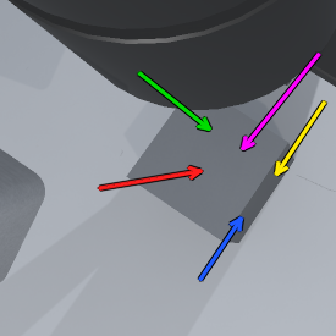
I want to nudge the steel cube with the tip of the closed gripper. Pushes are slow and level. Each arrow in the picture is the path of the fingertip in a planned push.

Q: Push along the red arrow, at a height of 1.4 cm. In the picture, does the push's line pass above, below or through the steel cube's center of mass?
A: Through it

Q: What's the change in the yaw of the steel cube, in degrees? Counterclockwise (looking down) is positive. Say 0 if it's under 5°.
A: 0
